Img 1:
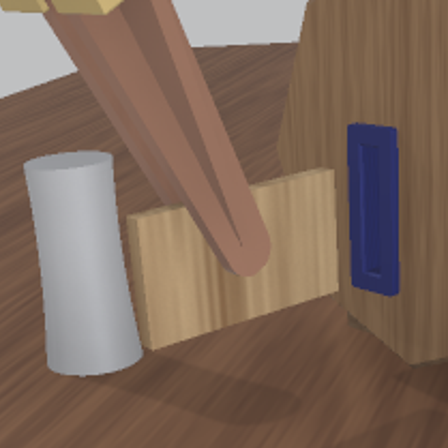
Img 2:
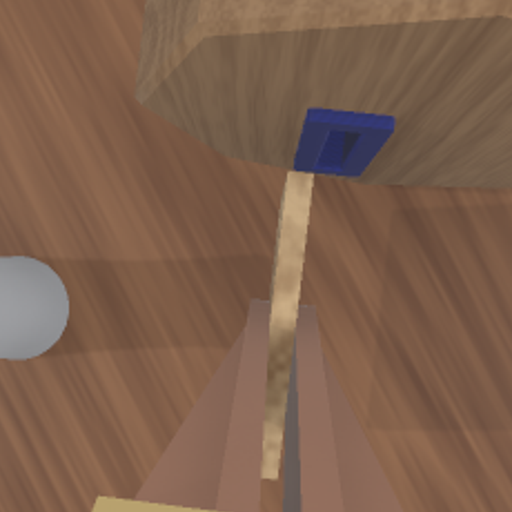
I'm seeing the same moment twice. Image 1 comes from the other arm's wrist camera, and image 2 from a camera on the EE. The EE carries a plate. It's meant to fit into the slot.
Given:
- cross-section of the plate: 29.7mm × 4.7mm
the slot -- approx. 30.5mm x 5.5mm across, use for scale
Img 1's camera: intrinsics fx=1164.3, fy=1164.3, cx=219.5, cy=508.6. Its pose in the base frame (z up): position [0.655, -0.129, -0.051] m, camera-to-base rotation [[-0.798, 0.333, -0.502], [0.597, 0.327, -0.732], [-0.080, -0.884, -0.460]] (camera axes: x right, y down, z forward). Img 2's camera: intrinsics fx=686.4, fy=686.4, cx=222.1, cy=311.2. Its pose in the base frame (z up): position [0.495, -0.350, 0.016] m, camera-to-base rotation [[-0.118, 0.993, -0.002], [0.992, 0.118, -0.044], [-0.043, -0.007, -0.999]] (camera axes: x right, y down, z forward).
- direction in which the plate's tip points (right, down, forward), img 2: [0.12, -0.99, 0.00]
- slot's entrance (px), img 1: (369,211)

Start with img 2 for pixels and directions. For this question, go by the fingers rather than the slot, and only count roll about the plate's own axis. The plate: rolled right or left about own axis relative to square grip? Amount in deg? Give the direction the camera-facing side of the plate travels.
0 deg
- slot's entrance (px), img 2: (336,153)

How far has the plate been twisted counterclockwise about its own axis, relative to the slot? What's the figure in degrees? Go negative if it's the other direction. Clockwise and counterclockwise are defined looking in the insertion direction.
0
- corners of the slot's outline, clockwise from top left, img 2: (331,131), (362,134), (340,171), (315,168)
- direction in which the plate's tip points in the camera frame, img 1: [0.80, -0.33, 0.50]
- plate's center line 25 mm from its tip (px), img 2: (281,308)
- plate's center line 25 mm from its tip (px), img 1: (250,252)
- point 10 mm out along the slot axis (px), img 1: (339,220)
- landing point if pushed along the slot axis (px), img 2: (299,154)
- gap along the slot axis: 6.7 mm

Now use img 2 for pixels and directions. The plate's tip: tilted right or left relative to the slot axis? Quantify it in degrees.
0 deg
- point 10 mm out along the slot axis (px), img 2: (330,203)

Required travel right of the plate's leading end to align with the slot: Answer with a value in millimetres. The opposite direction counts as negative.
+7.2

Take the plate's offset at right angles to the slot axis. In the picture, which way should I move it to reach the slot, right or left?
right
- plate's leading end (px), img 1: (330,230)
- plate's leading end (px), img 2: (295,186)

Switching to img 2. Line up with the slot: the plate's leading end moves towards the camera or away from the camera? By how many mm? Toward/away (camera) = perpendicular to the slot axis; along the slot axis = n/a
3.6 mm towards

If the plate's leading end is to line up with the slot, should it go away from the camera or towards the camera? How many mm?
3.6 mm towards
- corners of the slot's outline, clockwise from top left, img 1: (360,146), (376,148), (378,275), (363,271)
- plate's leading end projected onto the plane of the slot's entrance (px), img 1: (350,224)
